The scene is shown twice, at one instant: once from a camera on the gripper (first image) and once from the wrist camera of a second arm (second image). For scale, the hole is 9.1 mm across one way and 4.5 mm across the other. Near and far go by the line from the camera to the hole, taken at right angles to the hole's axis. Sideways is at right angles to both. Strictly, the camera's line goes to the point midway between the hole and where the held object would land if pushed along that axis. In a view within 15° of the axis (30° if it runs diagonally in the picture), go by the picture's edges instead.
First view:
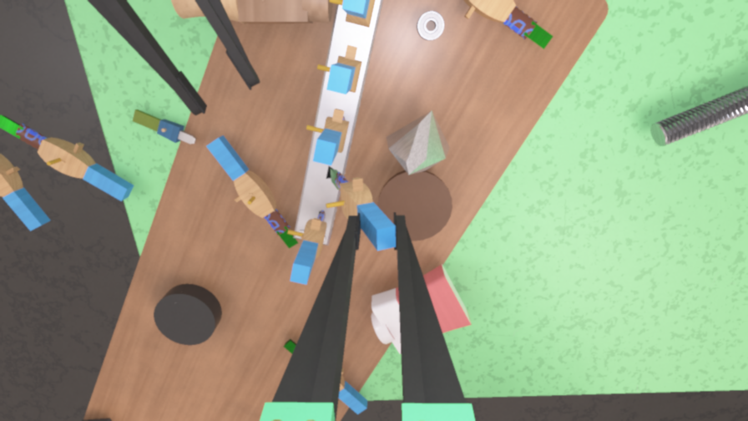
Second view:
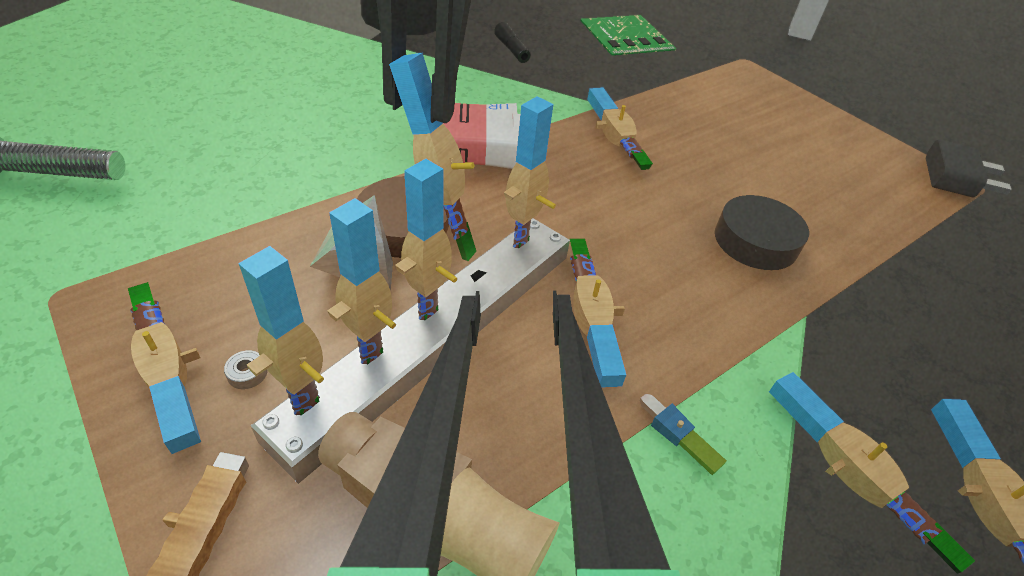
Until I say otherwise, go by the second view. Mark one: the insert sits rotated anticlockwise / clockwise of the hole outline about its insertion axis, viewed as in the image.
anticlockwise
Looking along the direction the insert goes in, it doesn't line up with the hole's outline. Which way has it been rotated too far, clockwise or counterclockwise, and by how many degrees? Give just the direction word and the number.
counterclockwise 16
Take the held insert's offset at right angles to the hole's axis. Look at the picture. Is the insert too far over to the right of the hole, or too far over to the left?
left
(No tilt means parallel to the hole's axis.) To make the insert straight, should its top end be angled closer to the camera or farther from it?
It should be angled closer to the camera.
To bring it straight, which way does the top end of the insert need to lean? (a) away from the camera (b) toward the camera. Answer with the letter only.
b
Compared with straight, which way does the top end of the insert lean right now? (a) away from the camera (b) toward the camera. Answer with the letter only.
a
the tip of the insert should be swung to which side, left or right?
left
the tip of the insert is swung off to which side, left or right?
right
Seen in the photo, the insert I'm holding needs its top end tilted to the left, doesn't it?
No
